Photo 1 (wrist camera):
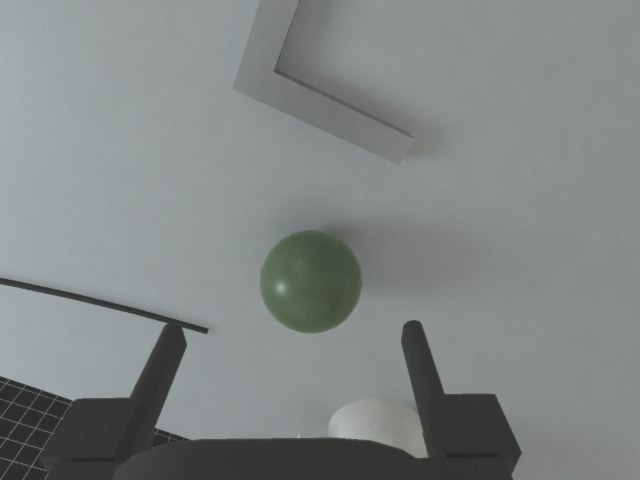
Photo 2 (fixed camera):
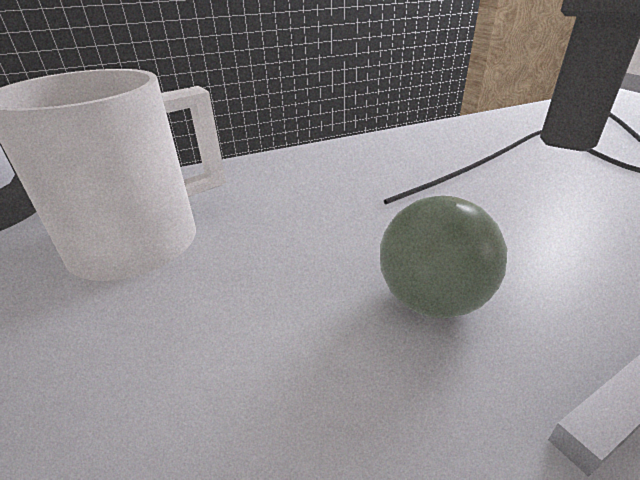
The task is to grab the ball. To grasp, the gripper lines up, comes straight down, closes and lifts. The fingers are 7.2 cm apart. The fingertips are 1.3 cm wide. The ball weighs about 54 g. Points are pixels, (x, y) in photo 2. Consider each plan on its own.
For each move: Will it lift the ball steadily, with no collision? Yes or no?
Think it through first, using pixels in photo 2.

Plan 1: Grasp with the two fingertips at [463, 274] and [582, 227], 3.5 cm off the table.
Way in: a finger hits the ball at [456, 240].
Answer: No

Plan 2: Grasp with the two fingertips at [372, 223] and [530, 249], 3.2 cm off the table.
Way in: clear.
The fingers overlap it by 2.3 cm from their tips.
Width at the pads: 5.1 cm
Once gripped, the pads press on it about 20° from head-on.
Weight: about 54 g
Center of mass: [440, 256], 1.1 cm horizontally from the middle of where it's gripped
The pads can hold that.
Answer: Yes
